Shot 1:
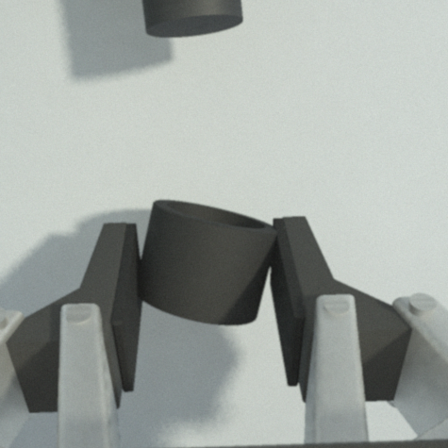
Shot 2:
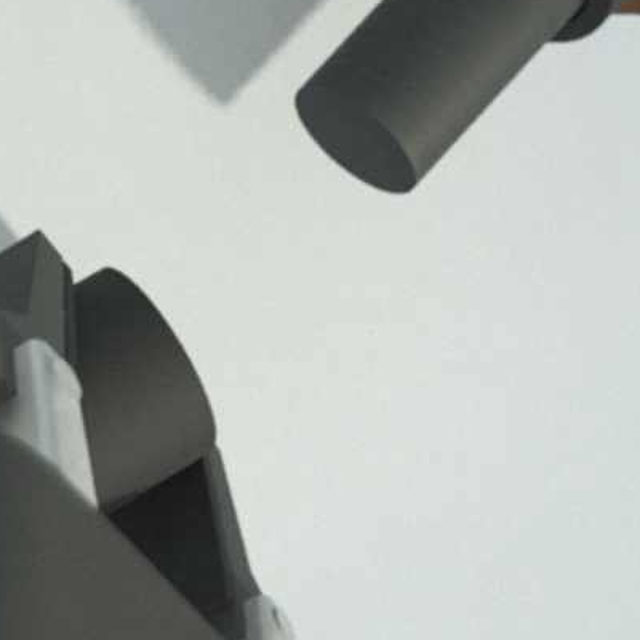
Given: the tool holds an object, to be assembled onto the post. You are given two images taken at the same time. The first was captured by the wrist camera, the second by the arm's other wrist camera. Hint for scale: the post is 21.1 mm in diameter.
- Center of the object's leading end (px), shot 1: (216, 214)
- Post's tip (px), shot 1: (194, 27)
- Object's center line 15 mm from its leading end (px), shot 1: (201, 278)
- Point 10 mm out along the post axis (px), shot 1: (200, 74)
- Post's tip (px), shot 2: (353, 141)
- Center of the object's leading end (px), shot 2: (155, 358)
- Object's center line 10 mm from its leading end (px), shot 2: (94, 394)
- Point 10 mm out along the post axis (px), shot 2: (305, 194)
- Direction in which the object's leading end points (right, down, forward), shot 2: [0.85, -0.49, 0.19]
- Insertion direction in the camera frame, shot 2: [0.68, -0.73, 0.04]
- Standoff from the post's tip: 41 mm
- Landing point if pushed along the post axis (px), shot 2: (354, 142)
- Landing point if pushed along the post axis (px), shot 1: (194, 26)
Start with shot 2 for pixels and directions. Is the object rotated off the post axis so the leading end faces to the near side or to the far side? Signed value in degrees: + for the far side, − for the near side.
11
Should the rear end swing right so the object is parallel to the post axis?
Yes
